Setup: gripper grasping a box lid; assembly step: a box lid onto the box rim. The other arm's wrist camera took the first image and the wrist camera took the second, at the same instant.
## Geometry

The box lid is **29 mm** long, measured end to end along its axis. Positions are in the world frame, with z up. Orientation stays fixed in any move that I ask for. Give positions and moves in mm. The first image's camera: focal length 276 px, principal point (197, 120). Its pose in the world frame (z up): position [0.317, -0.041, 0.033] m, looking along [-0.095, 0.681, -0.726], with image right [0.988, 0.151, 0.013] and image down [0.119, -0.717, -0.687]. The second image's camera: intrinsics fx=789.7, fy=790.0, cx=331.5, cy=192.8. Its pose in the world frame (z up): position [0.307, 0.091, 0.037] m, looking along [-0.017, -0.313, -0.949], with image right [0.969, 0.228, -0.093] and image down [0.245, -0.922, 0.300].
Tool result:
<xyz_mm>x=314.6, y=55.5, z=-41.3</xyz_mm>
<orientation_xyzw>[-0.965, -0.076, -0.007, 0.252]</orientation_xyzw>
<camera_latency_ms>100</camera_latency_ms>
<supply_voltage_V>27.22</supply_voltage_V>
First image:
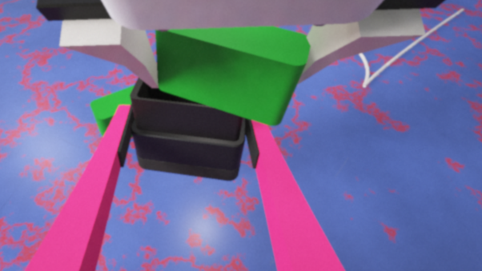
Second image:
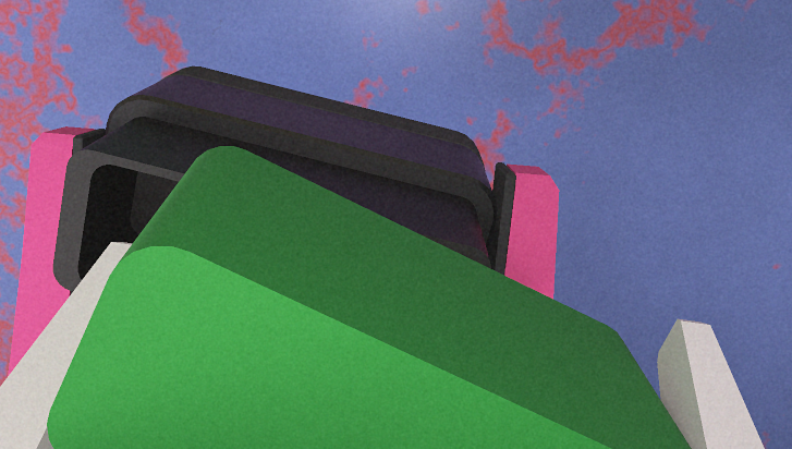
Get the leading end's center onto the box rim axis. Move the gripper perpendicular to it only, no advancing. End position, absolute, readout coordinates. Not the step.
x=299.9, y=56.6, z=-41.3
